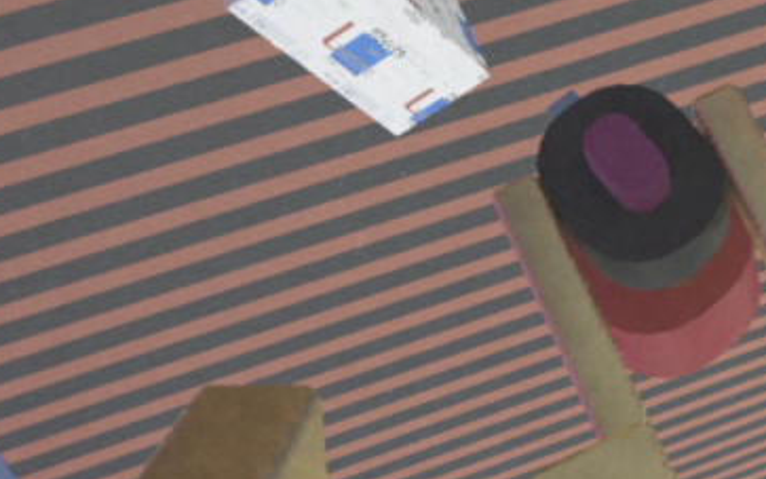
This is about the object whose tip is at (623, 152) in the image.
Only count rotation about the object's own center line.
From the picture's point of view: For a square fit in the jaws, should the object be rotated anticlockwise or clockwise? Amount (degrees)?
clockwise, 13.7°
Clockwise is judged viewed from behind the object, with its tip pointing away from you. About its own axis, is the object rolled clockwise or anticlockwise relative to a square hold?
clockwise
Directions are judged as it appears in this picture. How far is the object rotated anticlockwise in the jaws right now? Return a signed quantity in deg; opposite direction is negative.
13.7
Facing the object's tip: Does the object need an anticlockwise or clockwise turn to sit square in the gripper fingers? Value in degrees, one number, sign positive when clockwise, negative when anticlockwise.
13.7
